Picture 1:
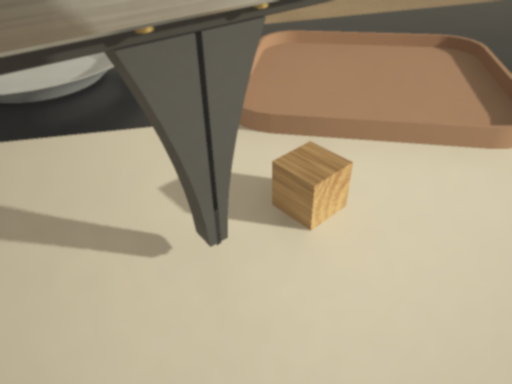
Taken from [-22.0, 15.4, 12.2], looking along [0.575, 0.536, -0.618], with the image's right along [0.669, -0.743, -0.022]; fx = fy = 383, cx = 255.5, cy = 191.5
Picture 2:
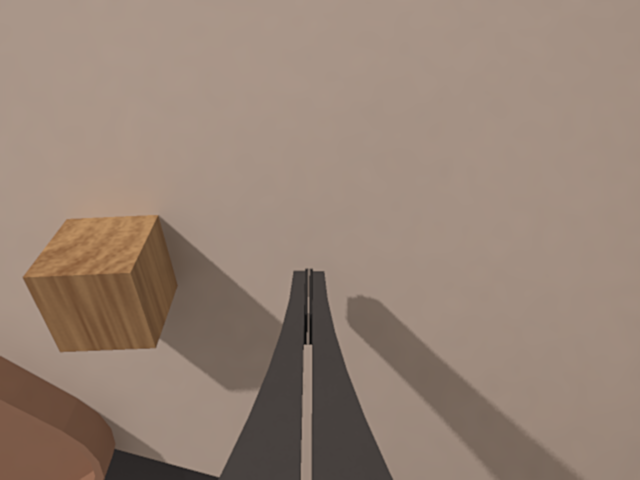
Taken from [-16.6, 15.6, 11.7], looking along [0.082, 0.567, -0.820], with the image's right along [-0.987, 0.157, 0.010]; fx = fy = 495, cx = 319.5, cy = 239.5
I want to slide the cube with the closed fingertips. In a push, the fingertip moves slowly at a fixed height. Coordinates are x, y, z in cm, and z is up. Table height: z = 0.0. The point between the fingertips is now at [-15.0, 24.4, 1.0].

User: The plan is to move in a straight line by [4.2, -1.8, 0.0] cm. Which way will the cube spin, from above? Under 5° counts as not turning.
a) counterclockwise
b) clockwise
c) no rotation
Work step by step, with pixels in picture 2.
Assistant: The push goes from [308, 283] to [141, 251].
In picture 2, it goes mostly left.
The center of mass is at [110, 282]. Projected to the push's height, it's at [113, 276].
The push's line passes above the center of mass.
Pushing left, above the center of mass, turns it counterclockwise.
Answer: a
